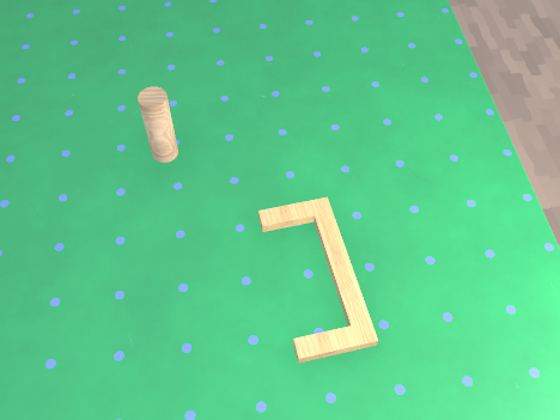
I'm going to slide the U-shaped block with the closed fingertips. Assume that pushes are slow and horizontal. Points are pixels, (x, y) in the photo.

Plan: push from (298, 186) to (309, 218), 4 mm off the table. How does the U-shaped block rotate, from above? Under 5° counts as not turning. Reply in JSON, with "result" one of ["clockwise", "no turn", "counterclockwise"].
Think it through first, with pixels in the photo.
In the photo, it goes mostly down.
The center of mass is at (326, 271).
The push's line passes through the center of mass.
Pushing down, through the center of mass, slides it with almost no turn.
Answer: {"result": "no turn"}
